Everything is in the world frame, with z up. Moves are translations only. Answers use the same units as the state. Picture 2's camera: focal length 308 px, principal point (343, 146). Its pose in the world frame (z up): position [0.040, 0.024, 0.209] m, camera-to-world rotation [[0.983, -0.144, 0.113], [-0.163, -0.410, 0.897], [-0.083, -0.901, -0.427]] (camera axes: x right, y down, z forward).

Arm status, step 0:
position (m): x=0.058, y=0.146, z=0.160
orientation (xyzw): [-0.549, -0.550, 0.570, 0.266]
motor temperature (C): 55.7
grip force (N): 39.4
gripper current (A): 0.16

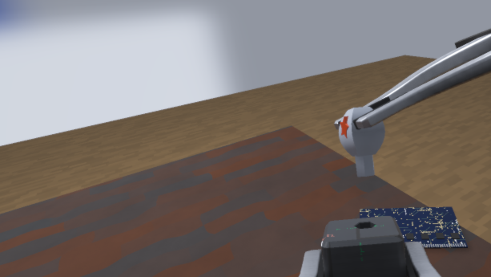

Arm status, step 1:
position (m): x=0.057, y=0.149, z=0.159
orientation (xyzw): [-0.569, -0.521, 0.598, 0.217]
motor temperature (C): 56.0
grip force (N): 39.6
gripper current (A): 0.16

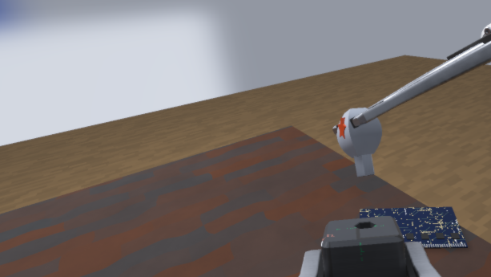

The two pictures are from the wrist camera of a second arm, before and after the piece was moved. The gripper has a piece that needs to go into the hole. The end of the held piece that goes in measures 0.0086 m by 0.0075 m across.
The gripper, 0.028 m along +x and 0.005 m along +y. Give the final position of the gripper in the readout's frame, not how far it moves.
x=0.085, y=0.154, z=0.159
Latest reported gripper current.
0.16 A
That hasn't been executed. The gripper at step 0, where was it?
x=0.058, y=0.146, z=0.160
